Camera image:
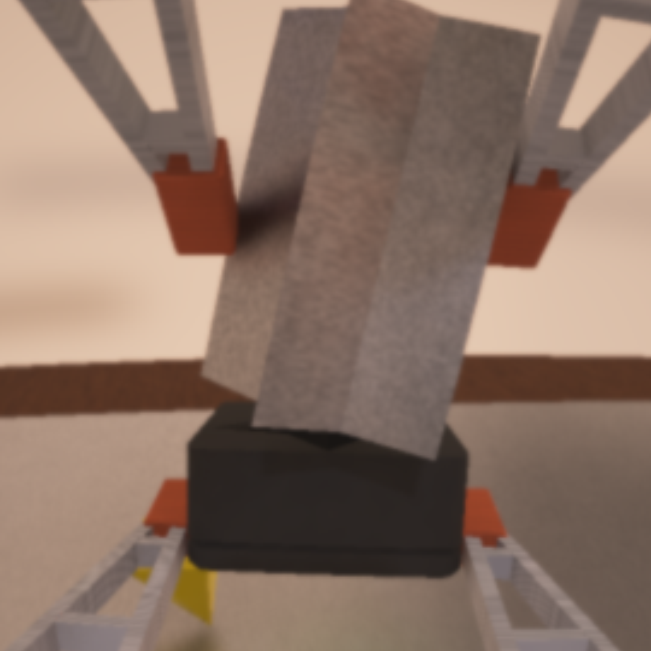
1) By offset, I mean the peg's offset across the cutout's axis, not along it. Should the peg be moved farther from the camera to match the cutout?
Yes
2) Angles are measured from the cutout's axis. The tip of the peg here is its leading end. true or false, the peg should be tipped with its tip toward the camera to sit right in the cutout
true
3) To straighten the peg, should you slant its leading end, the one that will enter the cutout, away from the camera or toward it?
toward
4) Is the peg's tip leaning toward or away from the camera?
It's leaning away from the camera.
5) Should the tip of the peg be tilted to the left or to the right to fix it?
The tip should be tilted to the right.
